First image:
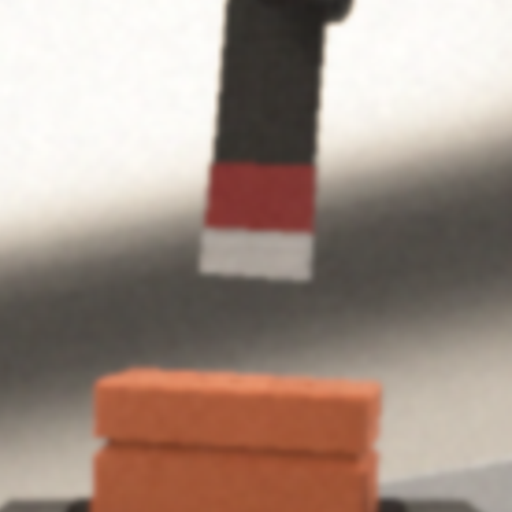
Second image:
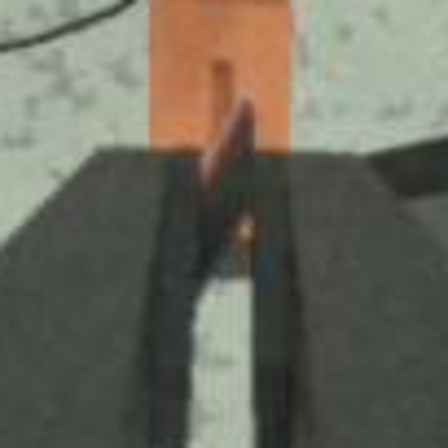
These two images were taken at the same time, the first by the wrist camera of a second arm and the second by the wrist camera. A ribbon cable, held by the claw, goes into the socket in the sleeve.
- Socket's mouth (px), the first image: [242, 381]
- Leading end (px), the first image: [253, 276]
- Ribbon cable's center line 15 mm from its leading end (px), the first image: [267, 110]
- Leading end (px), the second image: [220, 143]
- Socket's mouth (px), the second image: [219, 122]
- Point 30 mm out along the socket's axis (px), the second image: [229, 219]
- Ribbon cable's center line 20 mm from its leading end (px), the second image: [217, 201]
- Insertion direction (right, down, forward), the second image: [-0.03, -0.23, 0.97]
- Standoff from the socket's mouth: 10 mm
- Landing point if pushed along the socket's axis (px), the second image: [217, 116]
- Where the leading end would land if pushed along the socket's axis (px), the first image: [249, 381]
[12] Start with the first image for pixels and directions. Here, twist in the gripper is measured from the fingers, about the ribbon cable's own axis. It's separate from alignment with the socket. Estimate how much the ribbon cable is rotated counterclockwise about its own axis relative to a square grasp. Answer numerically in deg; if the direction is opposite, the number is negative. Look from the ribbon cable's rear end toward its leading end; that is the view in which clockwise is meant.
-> -27
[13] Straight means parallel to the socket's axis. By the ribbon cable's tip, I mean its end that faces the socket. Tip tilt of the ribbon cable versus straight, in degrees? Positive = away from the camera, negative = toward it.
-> -2°
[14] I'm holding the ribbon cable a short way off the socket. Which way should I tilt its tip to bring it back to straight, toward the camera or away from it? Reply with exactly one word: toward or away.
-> away
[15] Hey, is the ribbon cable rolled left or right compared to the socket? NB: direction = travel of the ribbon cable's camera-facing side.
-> Left
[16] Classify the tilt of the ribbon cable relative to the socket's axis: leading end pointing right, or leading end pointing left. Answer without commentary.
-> Left
